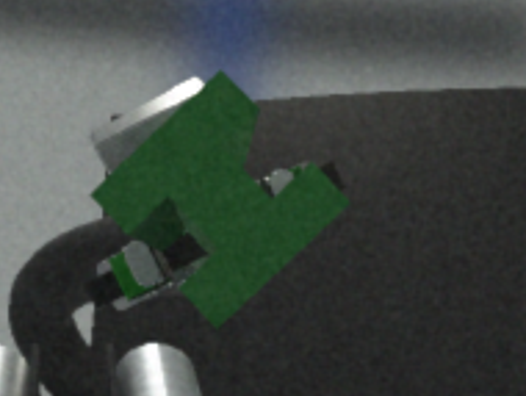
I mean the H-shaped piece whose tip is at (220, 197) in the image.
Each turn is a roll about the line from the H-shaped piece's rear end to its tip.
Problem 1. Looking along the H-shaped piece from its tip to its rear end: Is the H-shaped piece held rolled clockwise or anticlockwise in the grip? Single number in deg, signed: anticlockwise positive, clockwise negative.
17
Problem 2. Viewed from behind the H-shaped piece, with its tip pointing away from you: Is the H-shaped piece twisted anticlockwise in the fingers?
no
